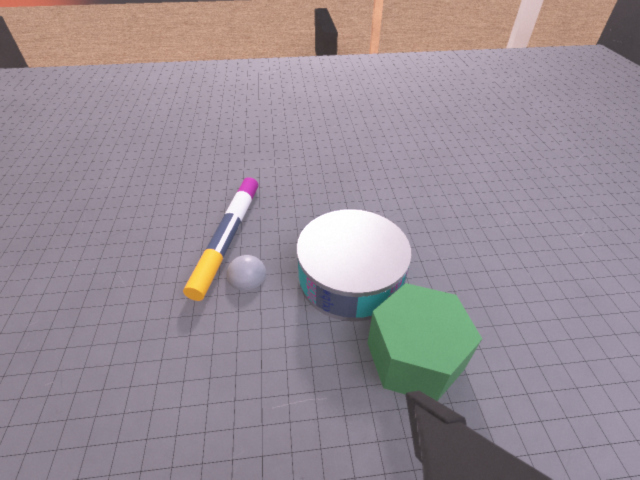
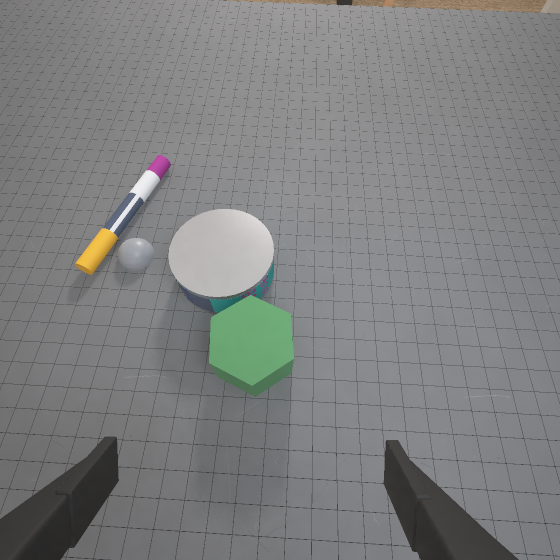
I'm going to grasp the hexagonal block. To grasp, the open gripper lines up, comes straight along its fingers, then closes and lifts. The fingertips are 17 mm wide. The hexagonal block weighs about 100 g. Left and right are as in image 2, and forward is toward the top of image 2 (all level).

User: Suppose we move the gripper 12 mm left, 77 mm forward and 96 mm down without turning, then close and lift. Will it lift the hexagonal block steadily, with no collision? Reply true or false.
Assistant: true
